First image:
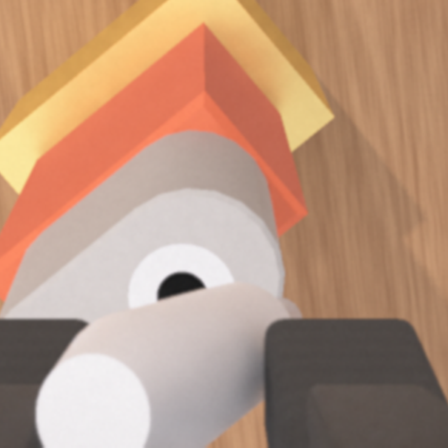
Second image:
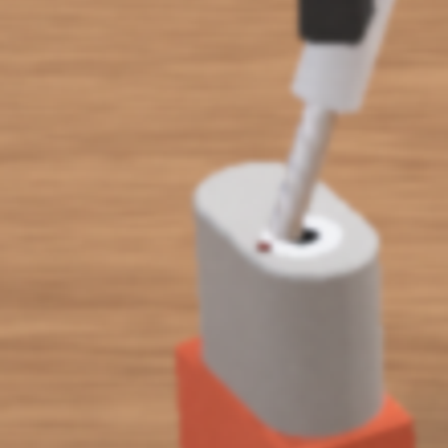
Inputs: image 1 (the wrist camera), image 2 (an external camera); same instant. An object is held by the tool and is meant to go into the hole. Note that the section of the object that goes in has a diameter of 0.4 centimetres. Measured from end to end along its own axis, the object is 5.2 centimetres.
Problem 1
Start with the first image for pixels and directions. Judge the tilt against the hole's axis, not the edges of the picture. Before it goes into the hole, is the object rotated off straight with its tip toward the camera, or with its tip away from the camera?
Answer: It's rotated with its tip away from the camera.
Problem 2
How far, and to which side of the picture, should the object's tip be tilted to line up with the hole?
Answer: 12° to the left
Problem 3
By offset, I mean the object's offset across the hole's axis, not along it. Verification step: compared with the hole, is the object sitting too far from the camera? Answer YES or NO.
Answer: YES
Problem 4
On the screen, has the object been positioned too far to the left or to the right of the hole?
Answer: It has been positioned too far to the right.
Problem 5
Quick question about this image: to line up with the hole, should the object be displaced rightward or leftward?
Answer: It should be displaced leftward.
